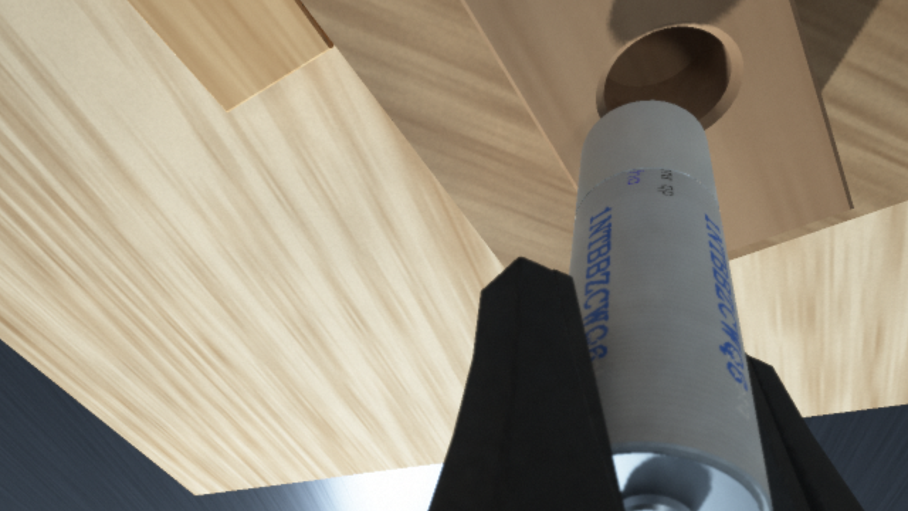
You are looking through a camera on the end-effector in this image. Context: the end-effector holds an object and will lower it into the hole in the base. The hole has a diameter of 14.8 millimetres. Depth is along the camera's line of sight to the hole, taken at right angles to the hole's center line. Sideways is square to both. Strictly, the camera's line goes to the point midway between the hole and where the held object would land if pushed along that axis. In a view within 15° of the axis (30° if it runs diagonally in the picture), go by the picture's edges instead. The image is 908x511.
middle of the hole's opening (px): (667, 88)
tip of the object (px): (642, 154)
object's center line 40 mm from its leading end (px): (650, 402)
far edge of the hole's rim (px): (681, 134)
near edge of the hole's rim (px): (652, 37)
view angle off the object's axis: 29°
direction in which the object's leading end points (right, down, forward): [0.27, -0.64, 0.72]
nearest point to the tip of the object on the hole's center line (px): (678, 119)
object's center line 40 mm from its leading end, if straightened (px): (723, 441)

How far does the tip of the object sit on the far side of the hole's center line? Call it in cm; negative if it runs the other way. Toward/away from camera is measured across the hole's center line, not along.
0.30

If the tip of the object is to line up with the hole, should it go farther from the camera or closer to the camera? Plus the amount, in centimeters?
closer, 0.30 cm

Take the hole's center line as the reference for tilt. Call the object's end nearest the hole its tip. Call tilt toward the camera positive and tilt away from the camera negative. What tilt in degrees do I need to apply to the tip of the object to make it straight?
+9°

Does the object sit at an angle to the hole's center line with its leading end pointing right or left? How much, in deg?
right, 6°

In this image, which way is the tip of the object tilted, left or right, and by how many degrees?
Right, 6 degrees
